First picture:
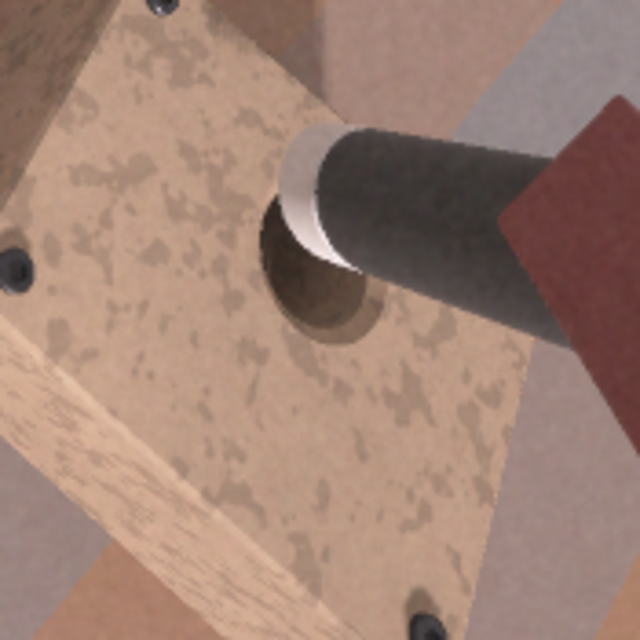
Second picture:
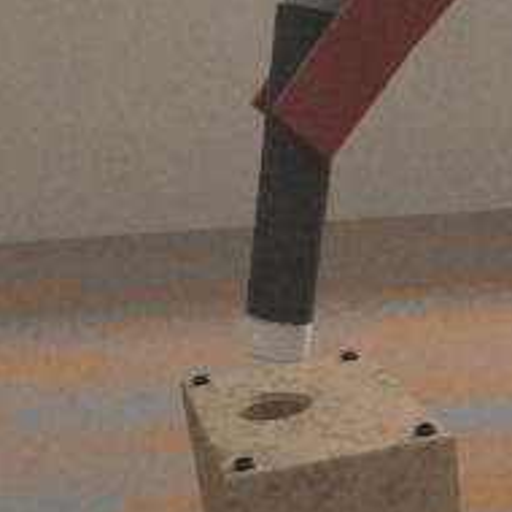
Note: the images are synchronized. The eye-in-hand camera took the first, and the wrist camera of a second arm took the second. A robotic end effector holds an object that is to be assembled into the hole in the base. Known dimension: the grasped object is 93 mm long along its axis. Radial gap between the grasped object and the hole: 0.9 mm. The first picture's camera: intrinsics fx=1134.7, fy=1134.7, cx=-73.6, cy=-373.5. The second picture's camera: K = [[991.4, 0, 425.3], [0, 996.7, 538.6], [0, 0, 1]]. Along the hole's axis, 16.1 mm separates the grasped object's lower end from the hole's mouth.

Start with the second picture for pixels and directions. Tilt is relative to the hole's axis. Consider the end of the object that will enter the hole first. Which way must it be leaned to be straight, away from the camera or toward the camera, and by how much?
Away from the camera, 4°

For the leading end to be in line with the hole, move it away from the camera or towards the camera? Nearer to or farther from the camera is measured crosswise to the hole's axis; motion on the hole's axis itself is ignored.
away

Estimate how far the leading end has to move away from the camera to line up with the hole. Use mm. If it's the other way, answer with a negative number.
11

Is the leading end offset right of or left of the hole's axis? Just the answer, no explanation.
right

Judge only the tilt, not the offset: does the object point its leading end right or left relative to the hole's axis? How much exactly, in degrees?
14° left

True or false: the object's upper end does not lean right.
false
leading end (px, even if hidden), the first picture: (331, 189)
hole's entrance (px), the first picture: (322, 254)
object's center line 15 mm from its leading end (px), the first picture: (405, 209)
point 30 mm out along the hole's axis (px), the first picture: (489, 242)
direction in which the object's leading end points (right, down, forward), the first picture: [-0.23, 0.31, 0.92]
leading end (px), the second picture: (274, 355)
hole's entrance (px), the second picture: (271, 405)
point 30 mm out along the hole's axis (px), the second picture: (254, 287)
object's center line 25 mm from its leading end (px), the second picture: (286, 247)
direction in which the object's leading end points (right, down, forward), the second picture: [-0.17, 0.92, 0.37]
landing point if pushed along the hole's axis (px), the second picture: (283, 419)
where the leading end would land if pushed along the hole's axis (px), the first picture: (255, 199)

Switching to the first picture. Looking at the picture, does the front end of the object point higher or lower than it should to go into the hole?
higher

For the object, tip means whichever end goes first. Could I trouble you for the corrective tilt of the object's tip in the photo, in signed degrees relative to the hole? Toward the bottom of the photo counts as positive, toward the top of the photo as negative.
+12°
